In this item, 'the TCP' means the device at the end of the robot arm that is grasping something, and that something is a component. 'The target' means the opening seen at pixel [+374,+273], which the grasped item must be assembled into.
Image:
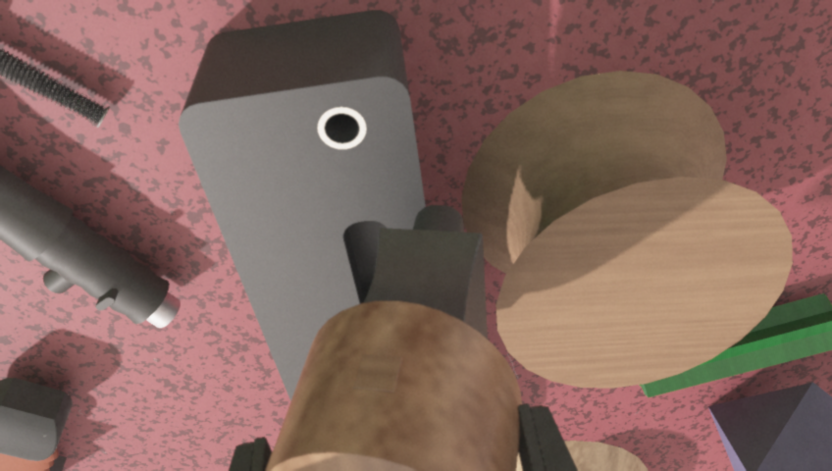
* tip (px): (444,255)
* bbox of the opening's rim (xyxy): [343, 220, 402, 318]
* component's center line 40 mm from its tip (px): (410,411)
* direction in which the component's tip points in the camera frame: [0.18, -0.69, 0.70]
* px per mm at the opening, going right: 4.3
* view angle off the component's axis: 47°
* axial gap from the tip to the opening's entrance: 3 mm
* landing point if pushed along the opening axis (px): (442,245)
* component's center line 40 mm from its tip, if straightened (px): (469,404)

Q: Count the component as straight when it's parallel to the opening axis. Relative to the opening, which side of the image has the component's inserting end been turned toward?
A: Right

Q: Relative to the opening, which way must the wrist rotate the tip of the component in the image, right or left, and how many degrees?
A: Left, 15 degrees

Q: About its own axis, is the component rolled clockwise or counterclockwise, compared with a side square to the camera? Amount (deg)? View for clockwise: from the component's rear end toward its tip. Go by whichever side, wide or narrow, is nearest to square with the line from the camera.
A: counterclockwise, 13°

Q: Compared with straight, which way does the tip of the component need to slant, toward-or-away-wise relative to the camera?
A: Away from the camera

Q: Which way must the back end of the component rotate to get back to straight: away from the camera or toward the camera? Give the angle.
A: Toward the camera, 3°

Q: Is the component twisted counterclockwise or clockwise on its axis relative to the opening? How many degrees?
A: clockwise, 1°

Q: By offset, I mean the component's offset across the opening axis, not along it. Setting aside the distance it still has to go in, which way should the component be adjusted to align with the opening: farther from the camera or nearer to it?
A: Farther

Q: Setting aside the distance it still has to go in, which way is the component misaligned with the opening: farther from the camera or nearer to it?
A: Nearer
